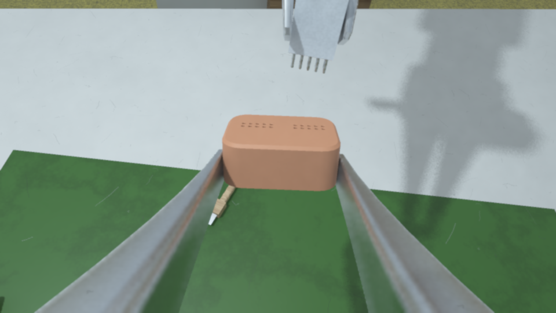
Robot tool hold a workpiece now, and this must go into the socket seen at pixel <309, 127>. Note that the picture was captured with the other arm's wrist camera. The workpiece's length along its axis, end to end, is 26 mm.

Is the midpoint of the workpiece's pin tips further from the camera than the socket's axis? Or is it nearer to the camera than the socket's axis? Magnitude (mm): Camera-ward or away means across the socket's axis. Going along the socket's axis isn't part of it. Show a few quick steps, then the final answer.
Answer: Tip at (308, 67), socket at (309, 127)
Gap along the axis ≈ 23.3 mm
Pushed straight in, it lands at (303, 134)
Its miss has a component of 7.6 px nearer to the camera
Scale that way ≈ 1.09 px/mm
Offset = 7.6 / 1.09 = 7.0 mm
=> 7.0 mm nearer
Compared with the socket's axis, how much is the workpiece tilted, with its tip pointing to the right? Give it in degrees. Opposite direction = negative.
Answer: -7
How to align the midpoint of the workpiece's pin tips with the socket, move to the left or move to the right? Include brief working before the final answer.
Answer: Tip at (308, 67), socket at (309, 127)
Gap along the axis ≈ 23.3 mm
Pushed straight in, it lands at (303, 134)
Its miss has a component of 5.2 px to the left
Scale that way ≈ 2.81 px/mm
Offset = 5.2 / 2.81 = 1.9 mm
=> right
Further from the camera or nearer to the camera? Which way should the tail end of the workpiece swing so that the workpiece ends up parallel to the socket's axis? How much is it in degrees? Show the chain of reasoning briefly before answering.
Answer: If it were straight, the workpiece would be seen about 77° from end-on
It's seen about 54° from end-on
Its tail end leans 77 - 54 = 23° nearer to the camera, so its tip points further from the camera
=> 23 degrees further
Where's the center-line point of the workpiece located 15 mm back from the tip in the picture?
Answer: (316, 24)
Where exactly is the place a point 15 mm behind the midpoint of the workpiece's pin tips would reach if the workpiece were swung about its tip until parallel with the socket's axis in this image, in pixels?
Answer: (311, 17)
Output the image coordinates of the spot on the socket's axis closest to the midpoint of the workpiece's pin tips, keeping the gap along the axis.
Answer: (314, 62)
